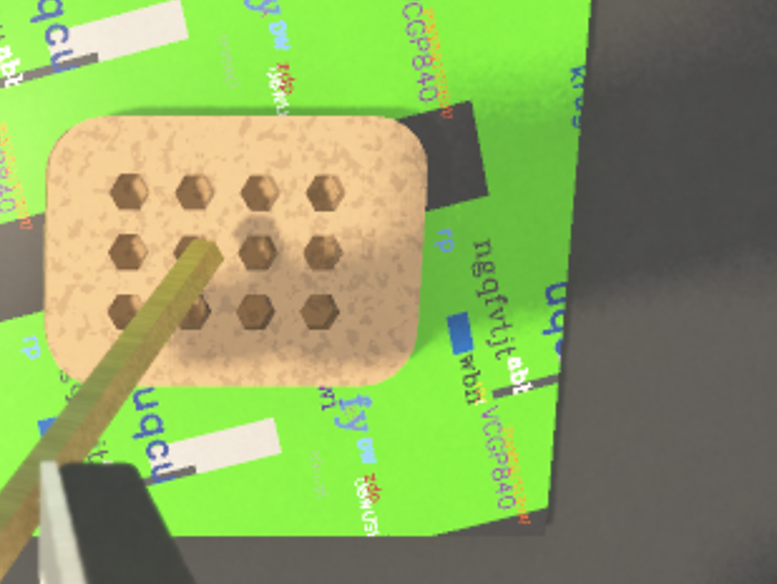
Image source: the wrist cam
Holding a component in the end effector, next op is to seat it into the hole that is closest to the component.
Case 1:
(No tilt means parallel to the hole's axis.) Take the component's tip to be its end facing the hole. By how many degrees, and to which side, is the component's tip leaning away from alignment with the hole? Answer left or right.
26 degrees, right

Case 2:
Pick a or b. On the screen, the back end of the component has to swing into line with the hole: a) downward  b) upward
b

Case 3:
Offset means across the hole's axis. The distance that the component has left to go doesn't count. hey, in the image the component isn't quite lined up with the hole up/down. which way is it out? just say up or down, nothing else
up

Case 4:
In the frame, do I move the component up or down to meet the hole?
down

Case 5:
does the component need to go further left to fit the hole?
no

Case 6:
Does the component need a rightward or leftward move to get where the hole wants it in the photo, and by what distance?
Rightward, 1.0 mm

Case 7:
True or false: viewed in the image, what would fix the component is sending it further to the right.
True
